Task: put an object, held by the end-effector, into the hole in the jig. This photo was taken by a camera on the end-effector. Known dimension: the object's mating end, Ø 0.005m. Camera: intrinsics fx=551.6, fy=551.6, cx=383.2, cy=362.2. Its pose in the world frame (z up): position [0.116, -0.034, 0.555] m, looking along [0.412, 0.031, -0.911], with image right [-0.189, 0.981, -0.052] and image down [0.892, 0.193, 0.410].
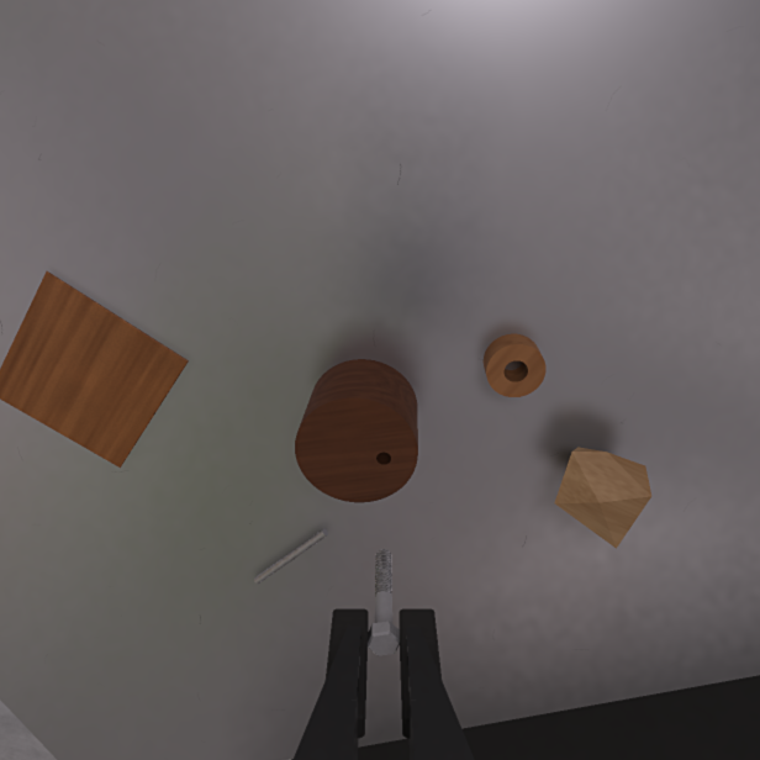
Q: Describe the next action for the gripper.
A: Tilt the object's back end 2.8° left and 2.9° to the far side, pivoting on its tip. Shift the object 2.7 mm left and 1.5 mm to the far side. Then guide it straight in.

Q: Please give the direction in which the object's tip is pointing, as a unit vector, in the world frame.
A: [0.06, -0.04, -1.00]

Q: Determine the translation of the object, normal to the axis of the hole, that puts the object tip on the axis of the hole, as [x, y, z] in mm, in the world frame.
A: [1.8, -2.5, 0.0]

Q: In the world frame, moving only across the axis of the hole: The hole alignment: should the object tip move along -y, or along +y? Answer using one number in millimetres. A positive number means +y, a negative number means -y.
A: -2.5

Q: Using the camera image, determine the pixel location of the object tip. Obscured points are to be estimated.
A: [383, 555]

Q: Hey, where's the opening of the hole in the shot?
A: [383, 458]

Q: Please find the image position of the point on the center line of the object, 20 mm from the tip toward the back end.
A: [383, 605]

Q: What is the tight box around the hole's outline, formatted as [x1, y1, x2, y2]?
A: [376, 452, 391, 464]

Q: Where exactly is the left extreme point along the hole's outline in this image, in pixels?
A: [376, 457]

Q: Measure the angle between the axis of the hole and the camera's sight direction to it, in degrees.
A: 34.2

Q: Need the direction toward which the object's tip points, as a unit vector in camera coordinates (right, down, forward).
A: [0.00, -0.37, 0.93]

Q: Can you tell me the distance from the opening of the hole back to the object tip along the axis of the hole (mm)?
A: 54.4

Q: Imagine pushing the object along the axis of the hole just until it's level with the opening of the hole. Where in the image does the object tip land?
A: [390, 455]
